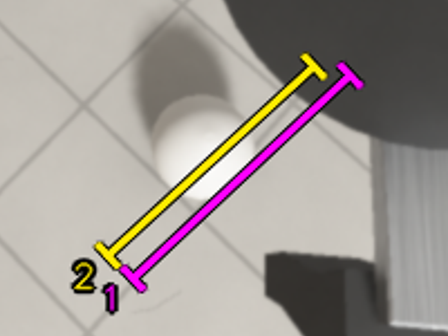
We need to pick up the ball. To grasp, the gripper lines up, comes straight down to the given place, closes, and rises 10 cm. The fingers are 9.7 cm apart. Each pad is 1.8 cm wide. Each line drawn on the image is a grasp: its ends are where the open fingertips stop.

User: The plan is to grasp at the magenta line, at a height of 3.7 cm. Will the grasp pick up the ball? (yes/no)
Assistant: no
